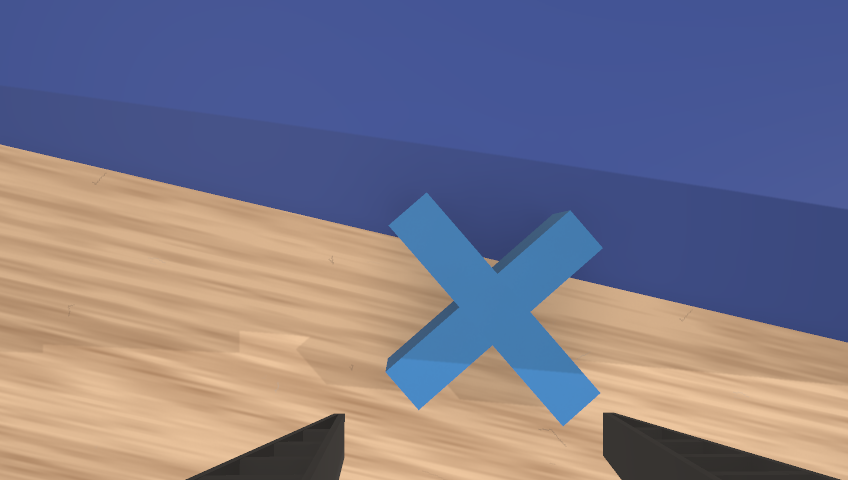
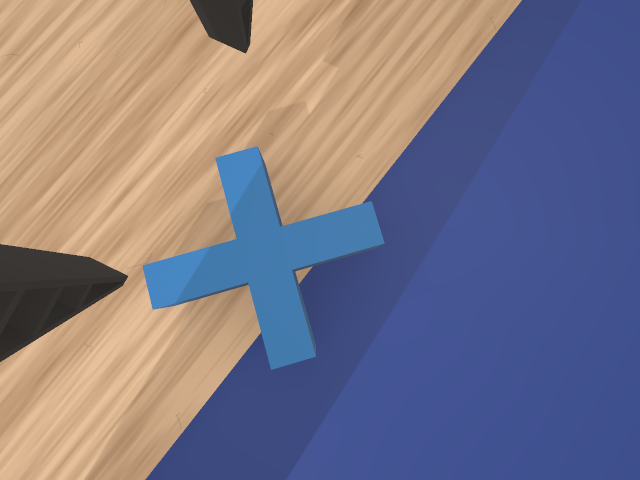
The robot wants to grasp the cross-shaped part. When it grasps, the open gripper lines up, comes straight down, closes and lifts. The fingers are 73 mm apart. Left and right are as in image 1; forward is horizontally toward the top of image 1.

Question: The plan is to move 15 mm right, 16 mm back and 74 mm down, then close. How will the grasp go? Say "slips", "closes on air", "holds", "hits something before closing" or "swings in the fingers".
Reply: slips

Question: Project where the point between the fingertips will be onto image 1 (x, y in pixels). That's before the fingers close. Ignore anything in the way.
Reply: (489, 412)

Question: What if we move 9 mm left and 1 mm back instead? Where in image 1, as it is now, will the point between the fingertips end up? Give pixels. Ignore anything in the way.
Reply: (443, 438)

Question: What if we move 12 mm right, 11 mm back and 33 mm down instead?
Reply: (498, 431)
